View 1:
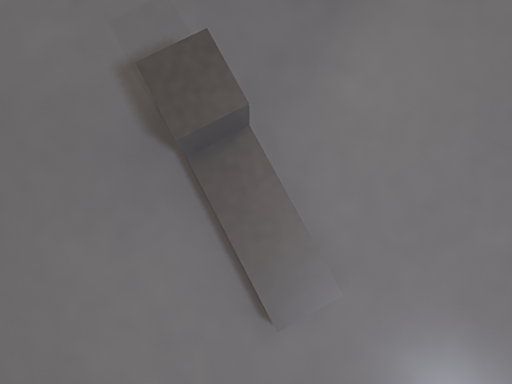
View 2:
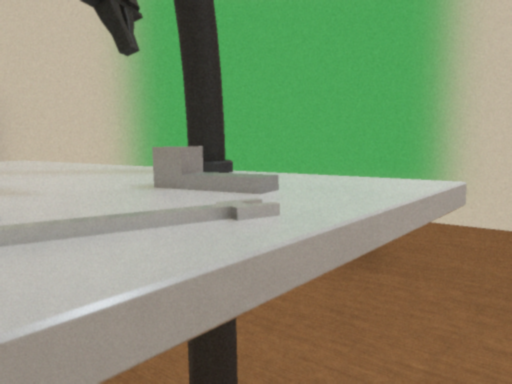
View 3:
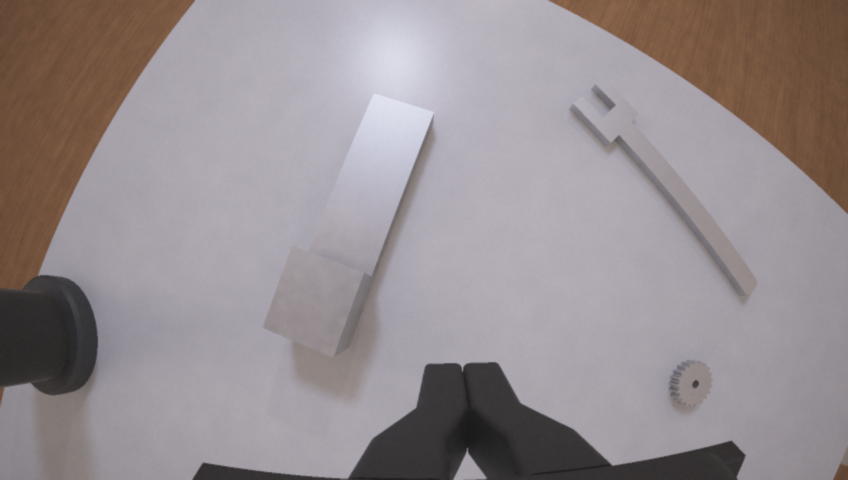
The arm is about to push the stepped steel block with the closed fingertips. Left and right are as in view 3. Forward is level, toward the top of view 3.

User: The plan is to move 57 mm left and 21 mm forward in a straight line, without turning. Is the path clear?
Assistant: Yes
